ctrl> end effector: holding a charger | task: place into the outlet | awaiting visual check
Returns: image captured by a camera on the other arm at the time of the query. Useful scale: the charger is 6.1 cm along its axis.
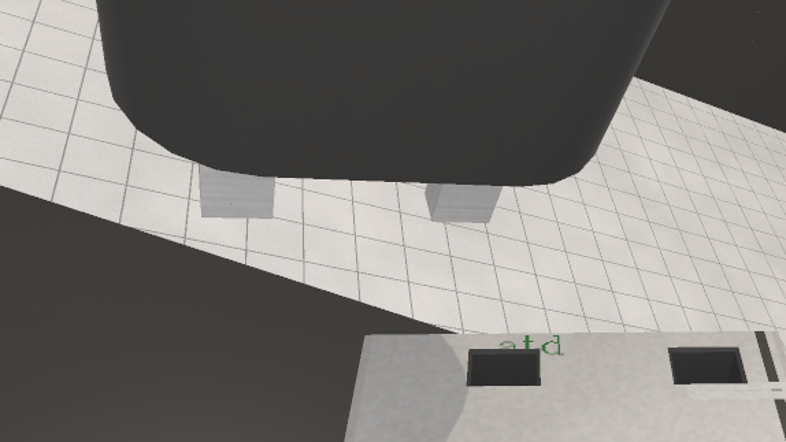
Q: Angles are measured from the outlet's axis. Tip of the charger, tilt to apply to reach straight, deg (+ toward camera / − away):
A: 12°
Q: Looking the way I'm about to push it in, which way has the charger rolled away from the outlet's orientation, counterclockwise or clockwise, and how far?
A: Counterclockwise, 16°.
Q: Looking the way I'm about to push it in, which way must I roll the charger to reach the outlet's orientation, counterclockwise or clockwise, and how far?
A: Clockwise, 16°.
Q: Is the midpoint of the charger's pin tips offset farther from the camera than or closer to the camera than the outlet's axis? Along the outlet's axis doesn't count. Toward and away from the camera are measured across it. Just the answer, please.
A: farther
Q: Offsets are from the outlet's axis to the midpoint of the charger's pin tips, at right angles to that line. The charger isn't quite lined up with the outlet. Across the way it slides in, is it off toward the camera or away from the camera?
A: away
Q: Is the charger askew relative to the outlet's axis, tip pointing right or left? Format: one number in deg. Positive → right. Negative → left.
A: -17
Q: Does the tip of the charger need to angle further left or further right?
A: Further right
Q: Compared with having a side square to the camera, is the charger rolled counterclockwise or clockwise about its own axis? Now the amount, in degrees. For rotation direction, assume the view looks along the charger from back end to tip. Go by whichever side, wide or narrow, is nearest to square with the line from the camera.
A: counterclockwise, 15°
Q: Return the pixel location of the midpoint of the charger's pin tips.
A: (351, 208)
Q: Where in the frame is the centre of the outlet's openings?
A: (605, 366)
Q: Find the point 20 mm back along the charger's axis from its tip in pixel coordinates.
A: (382, 40)
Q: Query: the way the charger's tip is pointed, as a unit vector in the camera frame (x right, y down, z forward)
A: [-0.31, 0.53, 0.79]
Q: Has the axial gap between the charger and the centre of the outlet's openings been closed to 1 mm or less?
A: no
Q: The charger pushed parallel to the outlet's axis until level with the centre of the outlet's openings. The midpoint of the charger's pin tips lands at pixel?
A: (374, 318)
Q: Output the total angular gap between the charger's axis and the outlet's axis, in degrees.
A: 20°
